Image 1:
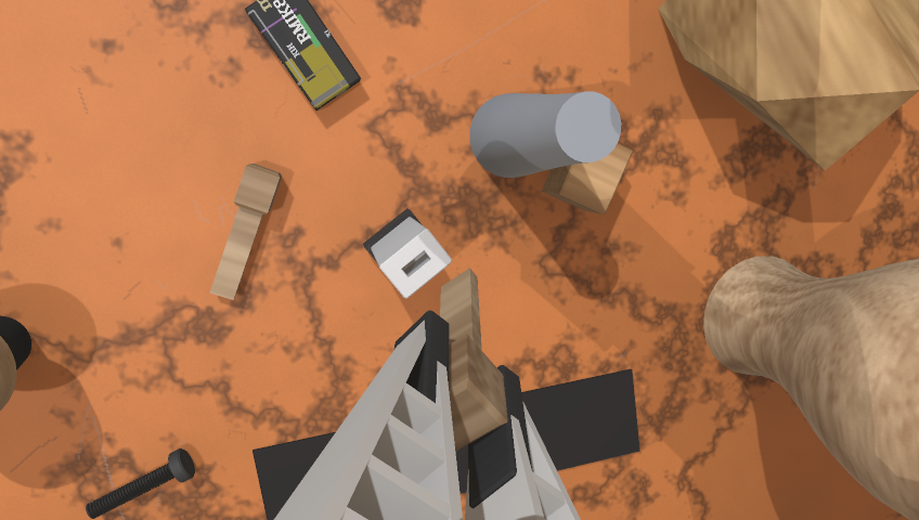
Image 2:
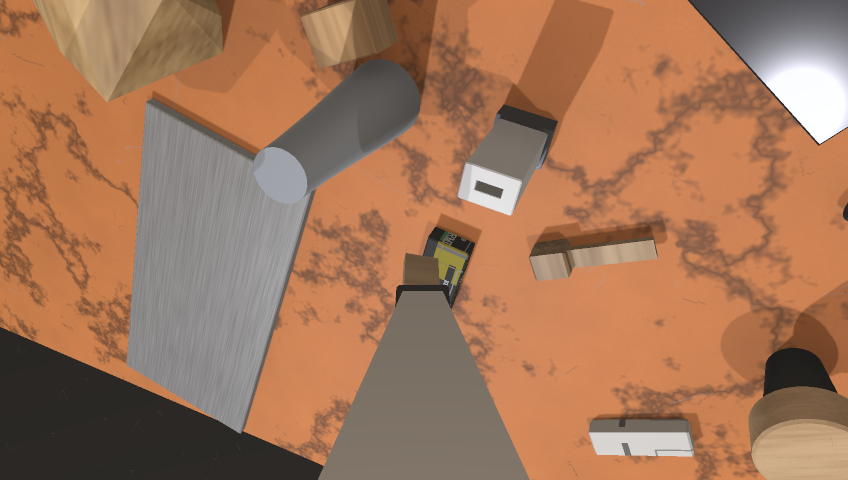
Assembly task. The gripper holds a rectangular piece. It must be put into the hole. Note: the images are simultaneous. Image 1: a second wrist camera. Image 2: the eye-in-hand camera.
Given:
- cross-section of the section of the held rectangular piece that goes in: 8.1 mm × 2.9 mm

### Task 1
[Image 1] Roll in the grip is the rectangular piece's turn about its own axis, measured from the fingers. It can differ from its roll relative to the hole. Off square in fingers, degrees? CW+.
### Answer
+11°

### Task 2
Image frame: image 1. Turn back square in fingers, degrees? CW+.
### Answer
-11°

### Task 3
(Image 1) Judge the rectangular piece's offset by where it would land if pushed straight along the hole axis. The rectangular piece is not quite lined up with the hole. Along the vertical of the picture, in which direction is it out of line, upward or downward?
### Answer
Upward

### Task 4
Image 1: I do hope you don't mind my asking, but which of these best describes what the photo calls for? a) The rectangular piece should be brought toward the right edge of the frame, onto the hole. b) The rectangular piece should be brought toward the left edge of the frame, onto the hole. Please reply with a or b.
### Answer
b

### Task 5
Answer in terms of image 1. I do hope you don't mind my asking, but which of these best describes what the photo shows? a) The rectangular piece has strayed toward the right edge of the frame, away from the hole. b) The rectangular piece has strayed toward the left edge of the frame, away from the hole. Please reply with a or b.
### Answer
a

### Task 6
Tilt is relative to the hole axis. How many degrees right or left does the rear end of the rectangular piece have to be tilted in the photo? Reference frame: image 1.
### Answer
10° right.

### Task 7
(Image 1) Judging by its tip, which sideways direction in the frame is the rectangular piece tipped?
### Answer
Right

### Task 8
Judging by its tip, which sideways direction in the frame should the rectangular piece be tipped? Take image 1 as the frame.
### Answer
Left

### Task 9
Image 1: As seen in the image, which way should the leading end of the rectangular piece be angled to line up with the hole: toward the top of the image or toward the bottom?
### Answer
bottom

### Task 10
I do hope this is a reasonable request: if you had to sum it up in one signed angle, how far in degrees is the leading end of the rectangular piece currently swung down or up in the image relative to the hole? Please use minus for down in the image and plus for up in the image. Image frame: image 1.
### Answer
+18°
